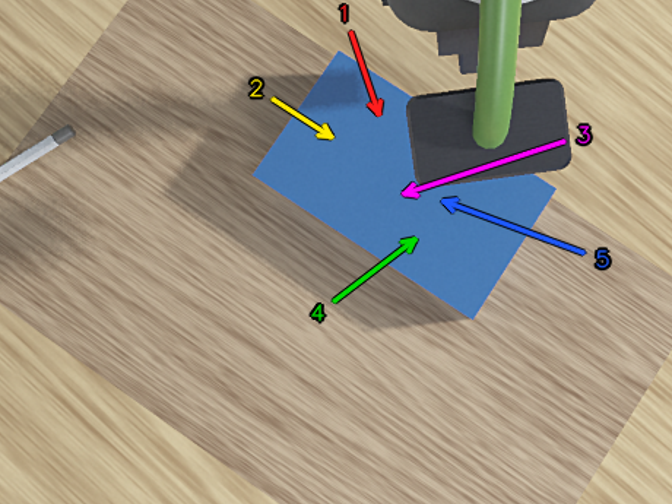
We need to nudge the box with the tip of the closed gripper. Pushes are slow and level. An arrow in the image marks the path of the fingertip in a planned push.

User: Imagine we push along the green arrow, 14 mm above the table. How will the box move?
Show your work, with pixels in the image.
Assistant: The push goes from (334, 300) to (414, 239).
In the image, it goes mostly right.
The center of mass is at (406, 188).
The push's line passes below the center of mass.
Pushing right, below the center of mass, turns it counterclockwise.
Answer: It slides, and turns counterclockwise by about 25° (seen from above).
